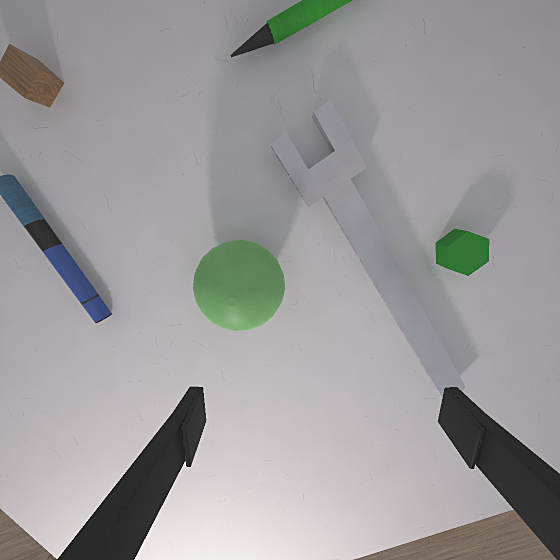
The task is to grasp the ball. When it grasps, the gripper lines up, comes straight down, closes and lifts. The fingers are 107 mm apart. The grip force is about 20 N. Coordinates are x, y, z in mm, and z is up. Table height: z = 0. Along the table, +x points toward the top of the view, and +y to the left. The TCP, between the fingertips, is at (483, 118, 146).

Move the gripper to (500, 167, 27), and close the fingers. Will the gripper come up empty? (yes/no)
no

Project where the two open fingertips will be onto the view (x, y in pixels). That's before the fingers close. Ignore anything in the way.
(183, 286) and (309, 286)

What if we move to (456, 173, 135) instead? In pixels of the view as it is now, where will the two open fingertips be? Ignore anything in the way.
(110, 431) and (313, 432)

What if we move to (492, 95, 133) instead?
(257, 369) and (475, 369)
